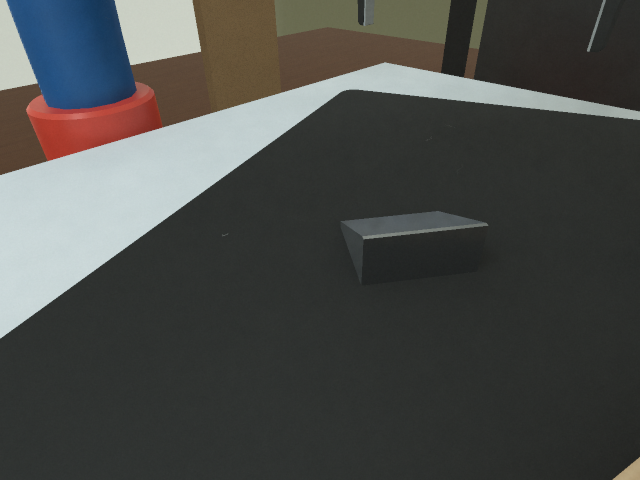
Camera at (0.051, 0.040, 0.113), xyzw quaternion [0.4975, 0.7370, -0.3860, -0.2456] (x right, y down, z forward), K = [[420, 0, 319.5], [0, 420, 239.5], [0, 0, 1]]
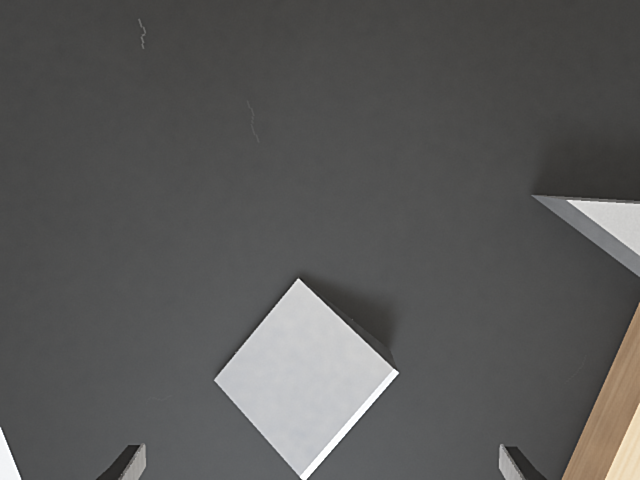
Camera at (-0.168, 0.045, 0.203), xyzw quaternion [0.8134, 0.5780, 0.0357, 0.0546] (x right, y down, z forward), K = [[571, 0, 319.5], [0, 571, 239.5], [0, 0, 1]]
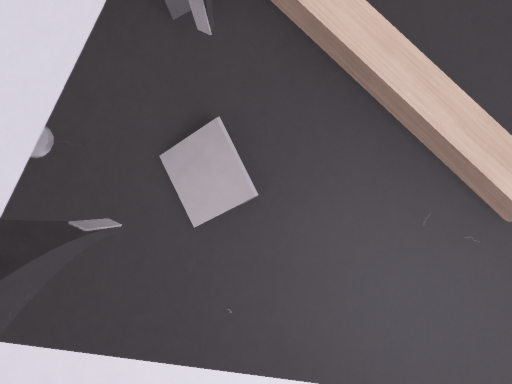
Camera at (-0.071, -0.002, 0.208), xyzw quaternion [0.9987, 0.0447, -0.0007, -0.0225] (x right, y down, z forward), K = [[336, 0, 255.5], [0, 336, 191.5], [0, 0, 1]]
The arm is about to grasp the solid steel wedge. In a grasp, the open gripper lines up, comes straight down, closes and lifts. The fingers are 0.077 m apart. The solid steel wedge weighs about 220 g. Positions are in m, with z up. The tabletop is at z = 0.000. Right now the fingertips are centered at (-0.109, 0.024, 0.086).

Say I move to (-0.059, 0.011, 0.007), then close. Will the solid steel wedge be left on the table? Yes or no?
Yes

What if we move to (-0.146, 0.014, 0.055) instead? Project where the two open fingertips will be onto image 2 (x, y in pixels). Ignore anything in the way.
(94, 283) and (386, 283)

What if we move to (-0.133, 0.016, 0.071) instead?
(96, 343) and (419, 344)

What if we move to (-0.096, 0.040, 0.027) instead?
(261, 383) and (501, 383)

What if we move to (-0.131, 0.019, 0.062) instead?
(124, 336) and (427, 337)

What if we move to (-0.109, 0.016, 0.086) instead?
(110, 466) and (462, 467)
